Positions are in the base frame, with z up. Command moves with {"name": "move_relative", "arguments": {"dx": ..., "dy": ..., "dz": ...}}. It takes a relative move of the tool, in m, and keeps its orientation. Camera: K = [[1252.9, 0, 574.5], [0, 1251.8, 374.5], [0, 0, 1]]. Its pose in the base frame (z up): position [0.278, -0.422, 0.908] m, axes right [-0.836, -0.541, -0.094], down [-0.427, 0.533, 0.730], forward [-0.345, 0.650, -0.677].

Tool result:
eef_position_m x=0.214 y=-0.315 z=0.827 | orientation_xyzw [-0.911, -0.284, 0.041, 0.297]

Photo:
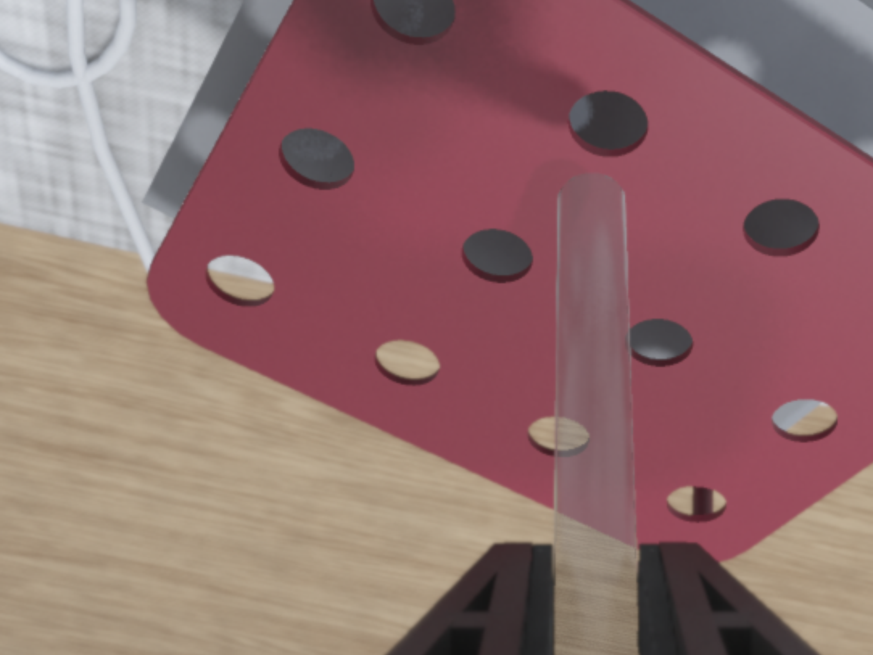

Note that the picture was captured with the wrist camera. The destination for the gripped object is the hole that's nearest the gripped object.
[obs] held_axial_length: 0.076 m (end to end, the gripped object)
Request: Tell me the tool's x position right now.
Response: 0.214 m
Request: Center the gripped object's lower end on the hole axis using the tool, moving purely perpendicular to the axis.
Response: {"name": "move_relative", "arguments": {"dx": -0.001, "dy": 0.000, "dz": 0.000}}
